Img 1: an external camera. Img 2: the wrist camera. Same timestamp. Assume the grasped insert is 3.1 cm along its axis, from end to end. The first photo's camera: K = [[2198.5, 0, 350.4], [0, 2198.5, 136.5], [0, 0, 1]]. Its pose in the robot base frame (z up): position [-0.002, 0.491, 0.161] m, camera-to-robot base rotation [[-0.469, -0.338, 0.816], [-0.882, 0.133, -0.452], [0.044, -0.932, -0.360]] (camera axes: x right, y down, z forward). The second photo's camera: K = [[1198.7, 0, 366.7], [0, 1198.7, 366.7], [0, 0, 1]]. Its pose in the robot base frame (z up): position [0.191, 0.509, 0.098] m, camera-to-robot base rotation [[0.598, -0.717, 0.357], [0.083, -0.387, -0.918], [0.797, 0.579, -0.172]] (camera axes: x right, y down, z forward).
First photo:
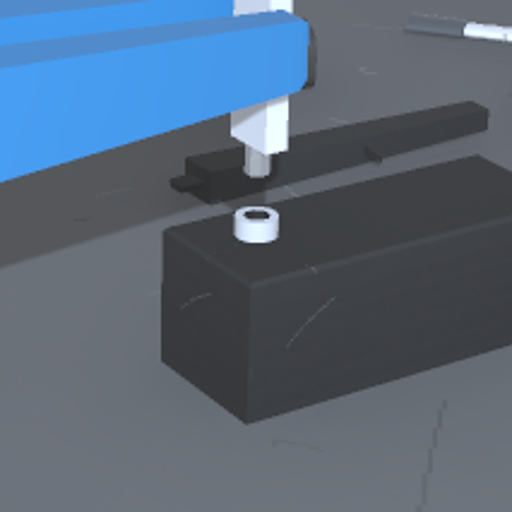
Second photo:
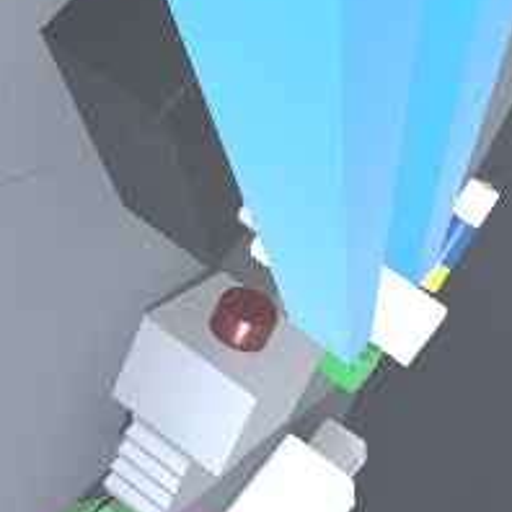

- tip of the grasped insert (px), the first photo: (257, 172)
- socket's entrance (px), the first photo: (256, 215)
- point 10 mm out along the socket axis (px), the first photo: (258, 154)
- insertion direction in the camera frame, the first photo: [-0.04, 0.93, 0.36]
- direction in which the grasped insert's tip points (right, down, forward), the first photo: [-0.04, 0.93, 0.36]
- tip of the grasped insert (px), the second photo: (245, 208)
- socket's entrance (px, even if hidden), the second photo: (249, 91)
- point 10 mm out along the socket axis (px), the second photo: (299, 126)
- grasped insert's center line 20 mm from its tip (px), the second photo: (359, 290)
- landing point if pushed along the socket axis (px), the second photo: (153, 142)
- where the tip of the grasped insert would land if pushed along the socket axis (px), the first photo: (254, 281)

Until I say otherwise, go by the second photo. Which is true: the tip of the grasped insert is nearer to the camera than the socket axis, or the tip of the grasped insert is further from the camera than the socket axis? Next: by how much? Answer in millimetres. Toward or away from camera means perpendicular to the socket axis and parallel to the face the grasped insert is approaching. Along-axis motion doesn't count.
19 mm nearer

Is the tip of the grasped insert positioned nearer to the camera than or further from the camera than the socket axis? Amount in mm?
19 mm nearer

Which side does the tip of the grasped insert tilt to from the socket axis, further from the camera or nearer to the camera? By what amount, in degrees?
0.0 deg
